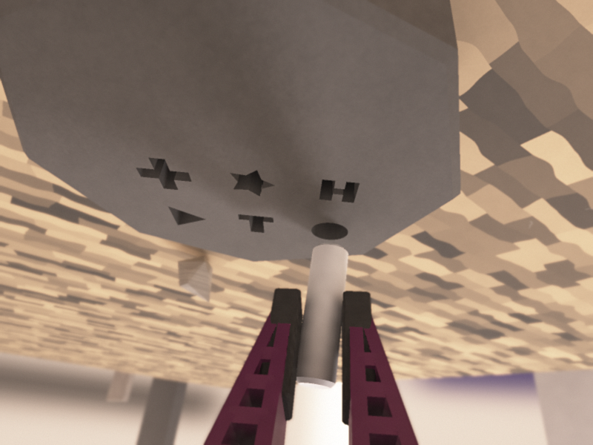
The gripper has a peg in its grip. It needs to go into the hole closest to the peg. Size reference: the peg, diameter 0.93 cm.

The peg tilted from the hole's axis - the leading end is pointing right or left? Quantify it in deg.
3° right

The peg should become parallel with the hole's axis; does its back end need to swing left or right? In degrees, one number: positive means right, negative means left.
3

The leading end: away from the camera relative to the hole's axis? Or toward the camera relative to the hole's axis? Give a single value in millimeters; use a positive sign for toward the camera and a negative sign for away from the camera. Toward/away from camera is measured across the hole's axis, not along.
0

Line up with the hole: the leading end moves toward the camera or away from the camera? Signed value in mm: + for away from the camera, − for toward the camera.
0

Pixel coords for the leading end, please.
(330, 249)

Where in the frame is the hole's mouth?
(329, 231)

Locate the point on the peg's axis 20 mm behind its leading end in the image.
(321, 324)

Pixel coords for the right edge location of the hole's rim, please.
(348, 232)

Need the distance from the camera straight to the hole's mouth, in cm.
10.3 cm

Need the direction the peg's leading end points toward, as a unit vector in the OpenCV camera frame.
[0.15, -0.86, 0.49]

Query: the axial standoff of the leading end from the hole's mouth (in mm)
5

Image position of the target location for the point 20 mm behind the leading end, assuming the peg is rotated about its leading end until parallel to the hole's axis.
(326, 325)

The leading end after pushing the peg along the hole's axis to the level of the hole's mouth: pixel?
(331, 232)
